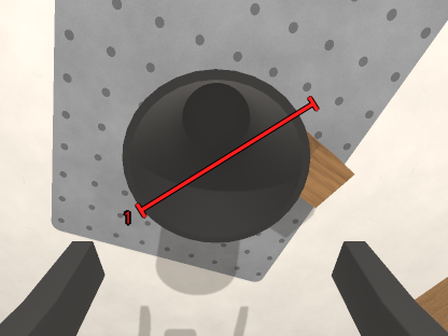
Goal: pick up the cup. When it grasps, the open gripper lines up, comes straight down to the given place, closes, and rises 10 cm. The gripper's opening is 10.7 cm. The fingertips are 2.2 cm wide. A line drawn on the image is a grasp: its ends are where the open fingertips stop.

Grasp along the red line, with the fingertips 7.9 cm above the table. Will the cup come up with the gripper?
Yes
